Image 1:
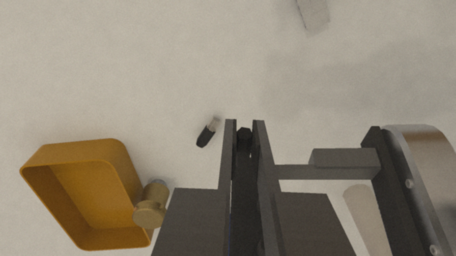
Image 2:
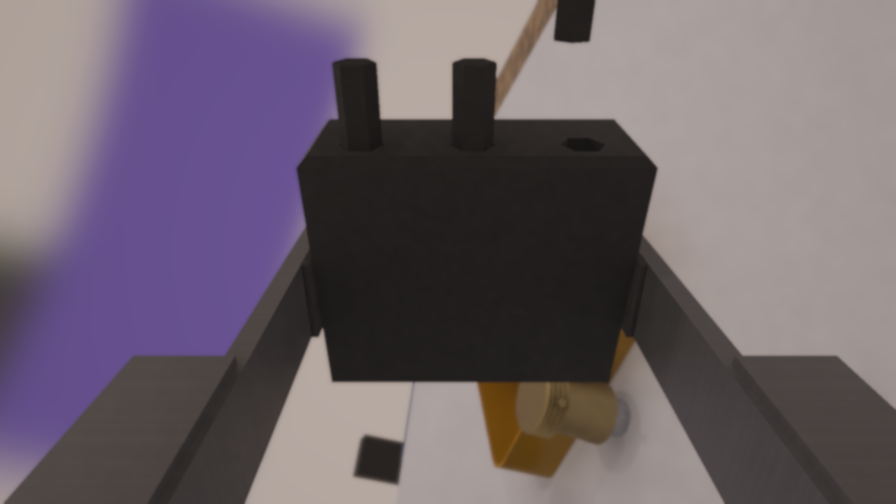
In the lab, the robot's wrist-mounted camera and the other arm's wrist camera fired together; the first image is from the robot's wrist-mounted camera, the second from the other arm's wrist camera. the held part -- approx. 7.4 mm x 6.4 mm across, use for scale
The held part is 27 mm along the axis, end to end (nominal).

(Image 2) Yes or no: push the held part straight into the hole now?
No. Roll the held part 20 deg clockwise, as seen from its rear end. Shift the held part 4 mm right and 11 mm toward the camera. Then slide it straight in.
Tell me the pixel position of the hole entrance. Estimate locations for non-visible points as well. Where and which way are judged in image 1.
[261, 173]
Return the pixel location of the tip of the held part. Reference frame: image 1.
[241, 162]
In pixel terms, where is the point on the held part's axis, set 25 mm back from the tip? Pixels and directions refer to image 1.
[244, 136]
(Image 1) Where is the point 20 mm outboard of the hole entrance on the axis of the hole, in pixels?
[265, 156]
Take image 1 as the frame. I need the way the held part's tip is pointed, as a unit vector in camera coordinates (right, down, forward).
[0.00, 0.58, 0.82]
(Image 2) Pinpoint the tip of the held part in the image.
[571, 40]
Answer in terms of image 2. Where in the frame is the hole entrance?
[583, 144]
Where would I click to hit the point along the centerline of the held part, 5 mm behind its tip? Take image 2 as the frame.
[574, 10]
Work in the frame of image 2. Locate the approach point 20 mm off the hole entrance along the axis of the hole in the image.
[600, 23]
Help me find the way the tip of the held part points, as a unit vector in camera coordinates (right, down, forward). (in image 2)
[0.00, 0.85, 0.52]
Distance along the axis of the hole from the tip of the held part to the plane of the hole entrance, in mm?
16 mm
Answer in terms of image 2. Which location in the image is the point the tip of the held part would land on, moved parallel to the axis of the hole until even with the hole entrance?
[561, 123]
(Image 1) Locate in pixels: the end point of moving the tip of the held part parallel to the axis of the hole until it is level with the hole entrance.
[240, 175]
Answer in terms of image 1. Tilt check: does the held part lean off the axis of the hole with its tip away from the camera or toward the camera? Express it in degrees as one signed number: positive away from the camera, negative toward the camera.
0
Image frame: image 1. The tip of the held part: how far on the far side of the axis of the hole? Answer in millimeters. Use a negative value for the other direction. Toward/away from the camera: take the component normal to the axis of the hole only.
-4
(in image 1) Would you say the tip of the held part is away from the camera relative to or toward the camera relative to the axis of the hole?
toward
